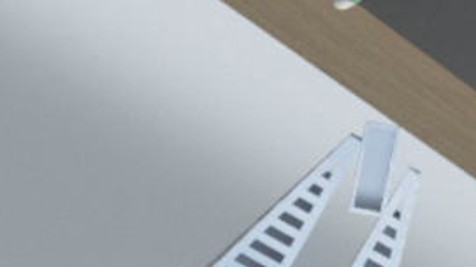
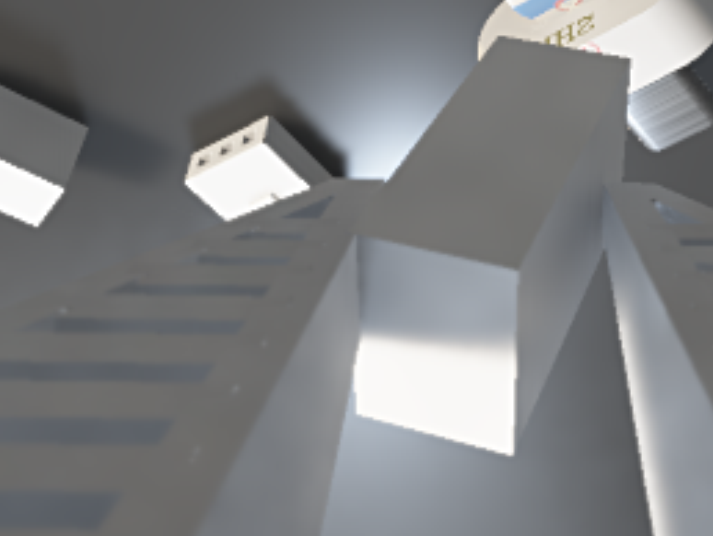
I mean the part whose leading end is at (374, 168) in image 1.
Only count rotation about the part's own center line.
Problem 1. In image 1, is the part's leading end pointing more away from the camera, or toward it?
toward
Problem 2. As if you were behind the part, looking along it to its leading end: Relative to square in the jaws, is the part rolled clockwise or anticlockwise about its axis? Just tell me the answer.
clockwise
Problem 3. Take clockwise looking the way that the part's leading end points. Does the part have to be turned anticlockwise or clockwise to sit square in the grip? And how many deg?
anticlockwise, 19°
